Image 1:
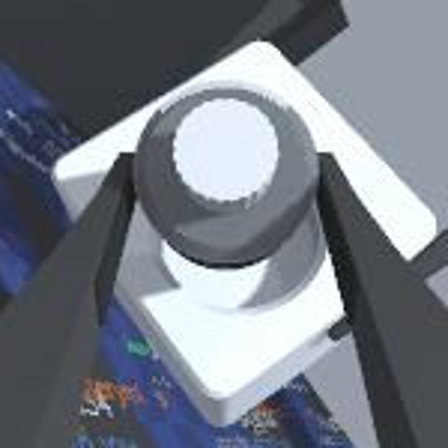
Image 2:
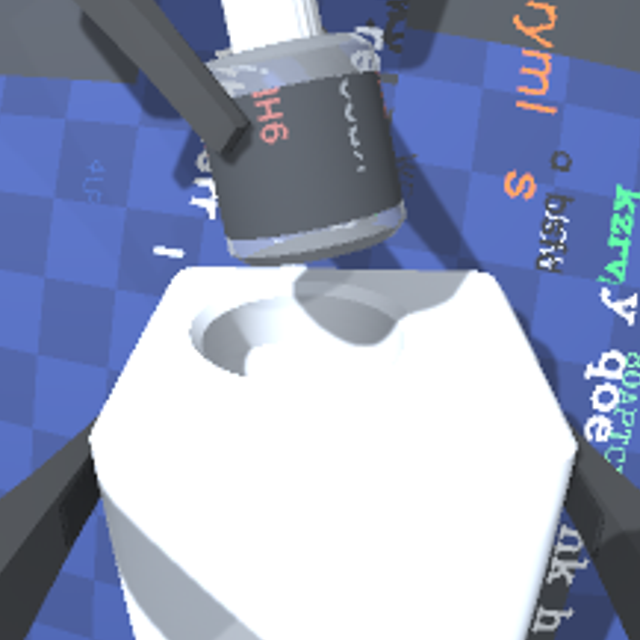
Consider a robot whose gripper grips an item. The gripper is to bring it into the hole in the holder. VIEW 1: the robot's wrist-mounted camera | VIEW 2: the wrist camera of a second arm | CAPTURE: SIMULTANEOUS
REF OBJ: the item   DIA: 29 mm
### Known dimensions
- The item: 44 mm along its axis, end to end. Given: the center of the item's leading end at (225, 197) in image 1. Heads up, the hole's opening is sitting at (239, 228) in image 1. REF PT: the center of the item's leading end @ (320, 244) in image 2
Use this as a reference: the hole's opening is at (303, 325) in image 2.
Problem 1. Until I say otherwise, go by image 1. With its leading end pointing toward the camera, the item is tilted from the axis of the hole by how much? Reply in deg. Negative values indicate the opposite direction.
-15.3

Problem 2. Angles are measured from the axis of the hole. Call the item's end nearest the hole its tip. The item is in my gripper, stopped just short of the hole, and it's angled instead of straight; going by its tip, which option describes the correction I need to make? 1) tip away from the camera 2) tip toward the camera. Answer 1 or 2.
2

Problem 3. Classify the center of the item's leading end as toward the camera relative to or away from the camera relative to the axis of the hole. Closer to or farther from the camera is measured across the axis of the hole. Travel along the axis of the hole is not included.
Away

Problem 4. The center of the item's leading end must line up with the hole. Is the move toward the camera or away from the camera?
Toward

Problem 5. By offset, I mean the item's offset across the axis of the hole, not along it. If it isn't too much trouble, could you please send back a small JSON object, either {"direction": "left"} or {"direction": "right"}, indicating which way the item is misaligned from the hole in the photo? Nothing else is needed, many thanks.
{"direction": "left"}

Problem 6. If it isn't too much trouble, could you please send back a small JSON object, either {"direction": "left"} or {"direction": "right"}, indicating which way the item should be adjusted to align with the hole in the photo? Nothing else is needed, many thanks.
{"direction": "right"}

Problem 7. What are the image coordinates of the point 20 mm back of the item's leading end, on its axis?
(225, 179)

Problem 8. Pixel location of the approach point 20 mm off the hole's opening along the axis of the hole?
(241, 189)

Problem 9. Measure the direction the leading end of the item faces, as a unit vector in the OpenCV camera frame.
[0.00, 0.34, 0.94]

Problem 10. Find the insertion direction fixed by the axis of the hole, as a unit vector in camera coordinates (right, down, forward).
[0.00, 0.58, 0.82]

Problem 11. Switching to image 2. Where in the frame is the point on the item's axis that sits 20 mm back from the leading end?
(294, 122)

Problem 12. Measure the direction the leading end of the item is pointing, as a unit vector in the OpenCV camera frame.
[0.20, 0.95, 0.25]

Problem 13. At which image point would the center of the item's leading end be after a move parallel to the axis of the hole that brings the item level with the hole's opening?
(319, 321)

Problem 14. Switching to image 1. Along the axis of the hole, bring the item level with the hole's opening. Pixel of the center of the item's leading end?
(225, 223)
